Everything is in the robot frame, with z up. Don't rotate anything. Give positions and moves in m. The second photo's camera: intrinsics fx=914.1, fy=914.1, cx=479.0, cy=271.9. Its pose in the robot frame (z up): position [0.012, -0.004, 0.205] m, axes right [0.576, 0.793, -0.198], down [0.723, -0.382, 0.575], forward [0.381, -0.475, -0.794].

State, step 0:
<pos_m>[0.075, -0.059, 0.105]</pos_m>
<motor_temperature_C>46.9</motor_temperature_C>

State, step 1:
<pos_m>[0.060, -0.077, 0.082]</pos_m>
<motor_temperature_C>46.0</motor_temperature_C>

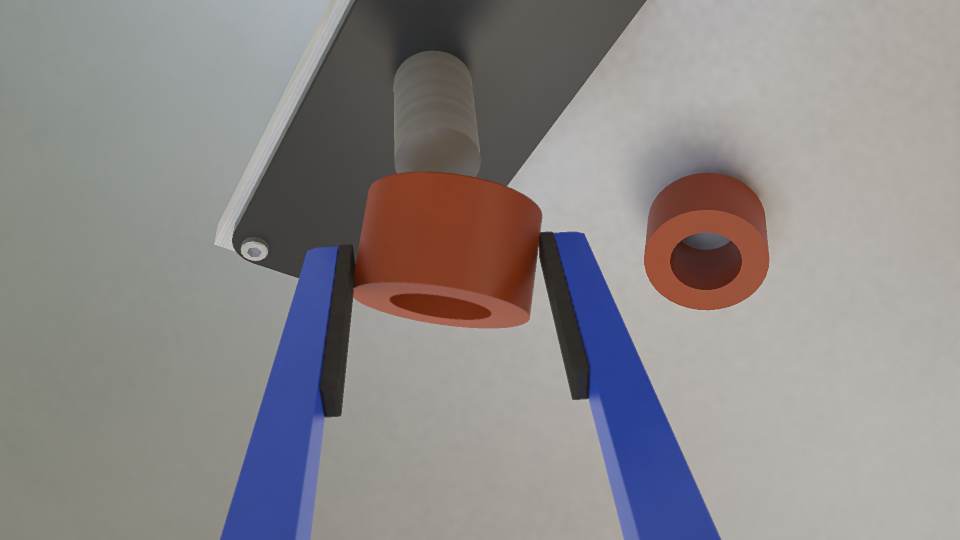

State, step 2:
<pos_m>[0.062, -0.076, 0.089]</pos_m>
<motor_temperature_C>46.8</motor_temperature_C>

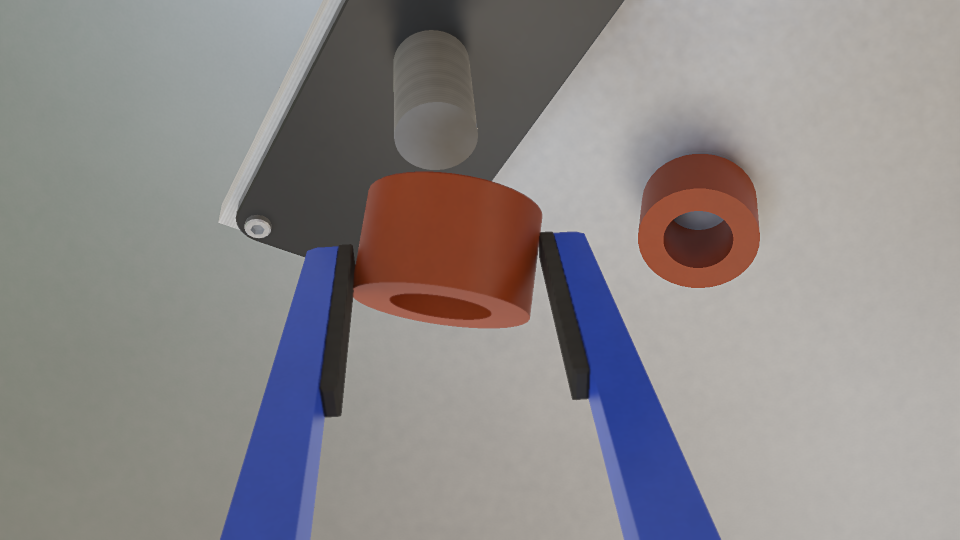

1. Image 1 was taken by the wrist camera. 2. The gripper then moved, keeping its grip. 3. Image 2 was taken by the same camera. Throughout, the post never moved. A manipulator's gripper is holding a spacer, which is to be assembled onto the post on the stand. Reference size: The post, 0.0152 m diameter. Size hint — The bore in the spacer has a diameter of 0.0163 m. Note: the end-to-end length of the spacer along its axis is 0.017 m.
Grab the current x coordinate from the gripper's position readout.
0.062
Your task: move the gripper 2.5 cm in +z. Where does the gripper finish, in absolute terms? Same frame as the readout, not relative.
[0.062, -0.076, 0.114]
